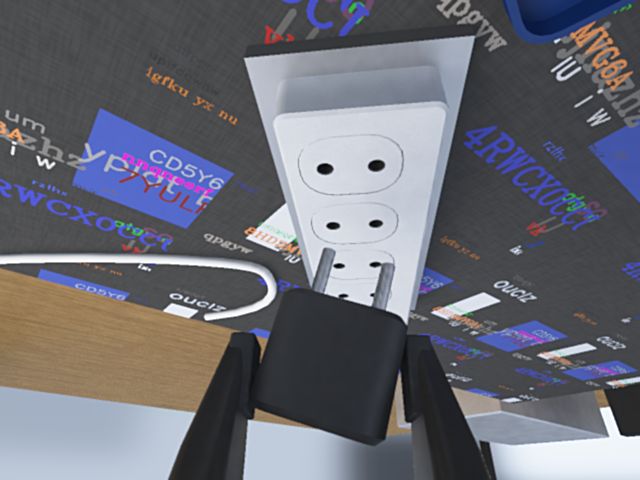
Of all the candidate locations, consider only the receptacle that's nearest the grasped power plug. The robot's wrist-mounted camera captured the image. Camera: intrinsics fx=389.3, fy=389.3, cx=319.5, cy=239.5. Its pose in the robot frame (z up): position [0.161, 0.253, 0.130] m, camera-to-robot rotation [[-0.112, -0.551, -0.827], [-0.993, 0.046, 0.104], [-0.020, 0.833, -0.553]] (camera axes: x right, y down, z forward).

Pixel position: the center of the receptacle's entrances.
(350, 167)
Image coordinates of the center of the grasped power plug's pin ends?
(359, 256)
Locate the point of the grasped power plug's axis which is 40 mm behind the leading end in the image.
(324, 387)
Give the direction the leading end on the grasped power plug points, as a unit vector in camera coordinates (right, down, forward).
[0.28, -0.89, 0.35]
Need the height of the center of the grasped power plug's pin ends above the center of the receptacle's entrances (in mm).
38.6 mm
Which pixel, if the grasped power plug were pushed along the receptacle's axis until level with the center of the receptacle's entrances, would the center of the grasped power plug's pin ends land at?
(355, 167)
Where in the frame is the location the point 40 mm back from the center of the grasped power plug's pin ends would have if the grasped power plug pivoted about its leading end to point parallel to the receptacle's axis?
(364, 389)
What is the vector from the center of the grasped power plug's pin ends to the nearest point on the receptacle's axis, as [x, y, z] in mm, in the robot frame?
[-0.1, 1.7, 0.0]
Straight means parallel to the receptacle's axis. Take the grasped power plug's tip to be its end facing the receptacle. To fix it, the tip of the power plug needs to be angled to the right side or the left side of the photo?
It needs to be angled to the left side.
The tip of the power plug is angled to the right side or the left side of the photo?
It is angled to the right side.
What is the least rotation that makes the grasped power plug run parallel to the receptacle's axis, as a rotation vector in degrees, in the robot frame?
[16, 10, 0]
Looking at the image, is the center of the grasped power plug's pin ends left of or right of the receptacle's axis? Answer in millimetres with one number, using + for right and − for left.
1.7
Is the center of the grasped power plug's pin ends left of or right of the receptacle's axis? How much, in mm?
right, 1.7 mm
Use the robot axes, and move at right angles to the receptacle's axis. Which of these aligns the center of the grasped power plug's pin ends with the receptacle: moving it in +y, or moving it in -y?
+y
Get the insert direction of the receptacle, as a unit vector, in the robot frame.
[0.00, 0.00, -1.00]
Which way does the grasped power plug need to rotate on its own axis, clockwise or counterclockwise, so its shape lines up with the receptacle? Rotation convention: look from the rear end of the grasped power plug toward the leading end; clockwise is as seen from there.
counterclockwise
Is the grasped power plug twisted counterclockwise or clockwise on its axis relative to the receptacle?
clockwise
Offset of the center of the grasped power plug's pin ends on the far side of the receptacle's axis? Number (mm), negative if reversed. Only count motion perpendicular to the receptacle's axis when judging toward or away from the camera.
-0.1
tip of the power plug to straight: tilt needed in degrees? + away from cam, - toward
+10°
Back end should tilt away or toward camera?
toward
